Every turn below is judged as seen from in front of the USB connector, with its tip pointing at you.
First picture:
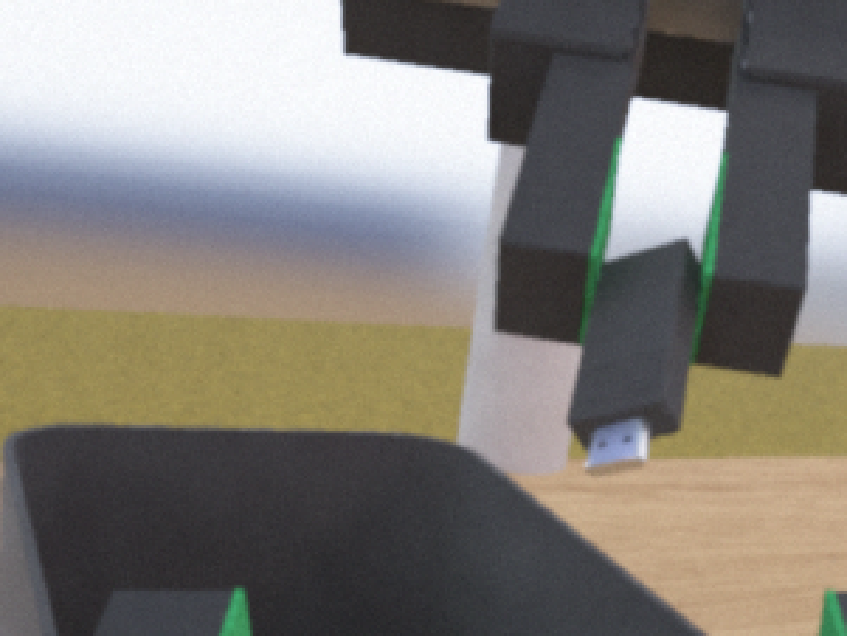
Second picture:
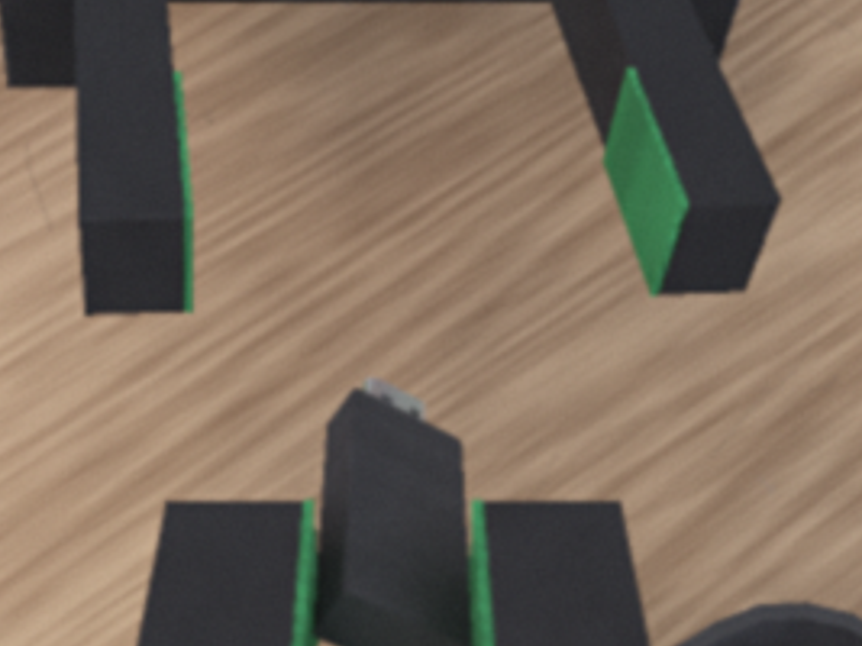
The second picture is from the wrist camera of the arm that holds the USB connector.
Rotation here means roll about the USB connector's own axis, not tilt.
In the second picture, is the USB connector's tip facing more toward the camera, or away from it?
away
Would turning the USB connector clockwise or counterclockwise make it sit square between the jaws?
clockwise
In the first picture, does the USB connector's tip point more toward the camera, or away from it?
toward
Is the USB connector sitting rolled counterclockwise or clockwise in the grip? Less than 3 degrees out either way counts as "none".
counterclockwise
